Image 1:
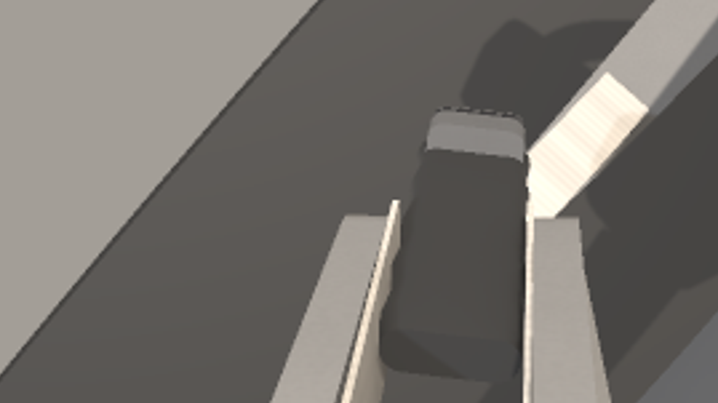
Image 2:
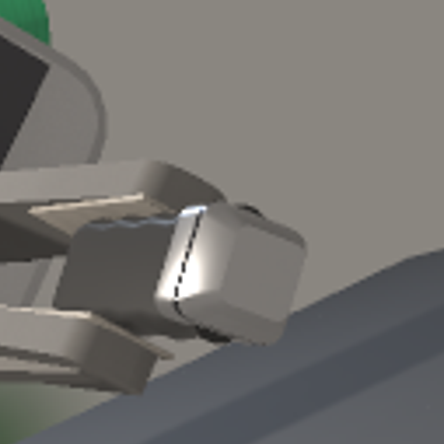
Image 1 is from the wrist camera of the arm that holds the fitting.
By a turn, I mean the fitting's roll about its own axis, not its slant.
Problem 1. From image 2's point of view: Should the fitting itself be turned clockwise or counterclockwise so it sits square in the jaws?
clockwise
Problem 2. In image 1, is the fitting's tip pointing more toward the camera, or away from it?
away
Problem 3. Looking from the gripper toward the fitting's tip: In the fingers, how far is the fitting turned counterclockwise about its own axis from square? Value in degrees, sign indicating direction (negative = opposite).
-7.1
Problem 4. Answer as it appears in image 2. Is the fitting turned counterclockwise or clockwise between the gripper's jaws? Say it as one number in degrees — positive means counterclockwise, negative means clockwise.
7.1
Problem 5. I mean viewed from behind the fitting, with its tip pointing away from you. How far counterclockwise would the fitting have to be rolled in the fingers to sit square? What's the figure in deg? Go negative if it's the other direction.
7.1
